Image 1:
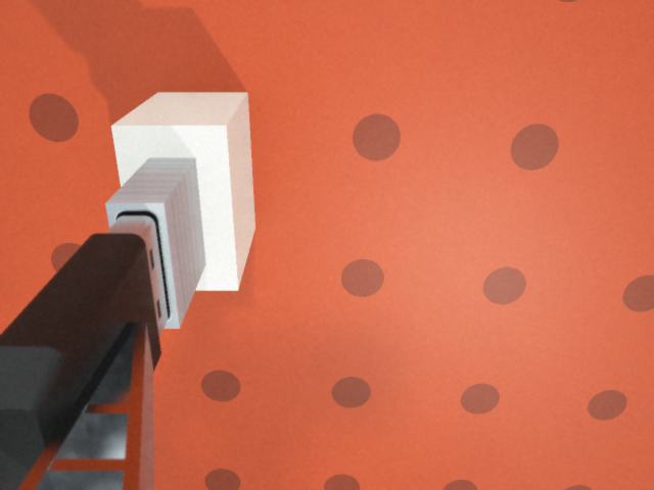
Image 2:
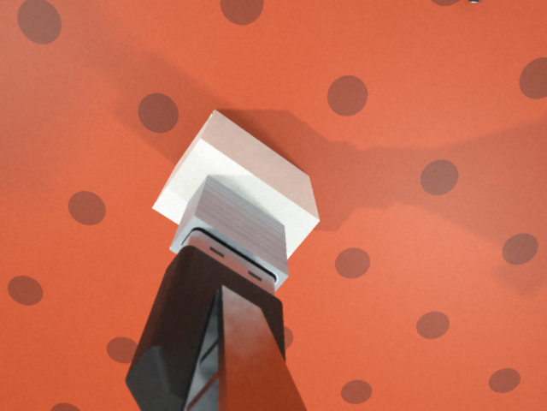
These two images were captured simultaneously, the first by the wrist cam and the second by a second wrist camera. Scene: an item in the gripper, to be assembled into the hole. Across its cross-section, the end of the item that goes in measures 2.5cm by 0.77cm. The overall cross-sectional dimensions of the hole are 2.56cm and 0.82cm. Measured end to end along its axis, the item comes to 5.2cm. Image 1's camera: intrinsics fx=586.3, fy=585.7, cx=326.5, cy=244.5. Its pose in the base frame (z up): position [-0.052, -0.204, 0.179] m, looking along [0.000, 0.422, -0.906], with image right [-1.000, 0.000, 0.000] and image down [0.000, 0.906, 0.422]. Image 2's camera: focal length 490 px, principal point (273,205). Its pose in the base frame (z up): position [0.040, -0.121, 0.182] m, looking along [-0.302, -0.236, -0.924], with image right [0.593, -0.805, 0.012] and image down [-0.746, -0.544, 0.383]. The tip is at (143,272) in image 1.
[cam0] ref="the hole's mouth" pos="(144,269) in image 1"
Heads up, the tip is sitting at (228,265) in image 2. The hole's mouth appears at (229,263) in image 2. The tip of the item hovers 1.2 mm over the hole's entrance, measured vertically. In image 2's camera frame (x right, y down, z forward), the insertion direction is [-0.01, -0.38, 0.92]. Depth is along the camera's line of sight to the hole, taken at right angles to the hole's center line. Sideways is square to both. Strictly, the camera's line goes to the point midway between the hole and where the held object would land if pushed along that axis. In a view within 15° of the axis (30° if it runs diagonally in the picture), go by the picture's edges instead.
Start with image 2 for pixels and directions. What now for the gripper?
It's lined up and straight, so slide it straight in.
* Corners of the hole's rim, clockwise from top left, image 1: (114,210), (156,210), (171,322), (132,322)
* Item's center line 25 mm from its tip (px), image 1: (99,343)
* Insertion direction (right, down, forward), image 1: [0.00, -0.42, 0.91]
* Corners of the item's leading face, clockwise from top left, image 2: (194,227), (277,279), (260,300), (177,250)
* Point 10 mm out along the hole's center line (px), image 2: (226,284)
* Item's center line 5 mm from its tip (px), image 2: (227,275)
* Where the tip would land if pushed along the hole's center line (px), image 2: (228,262)
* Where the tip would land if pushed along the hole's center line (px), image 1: (145,269)
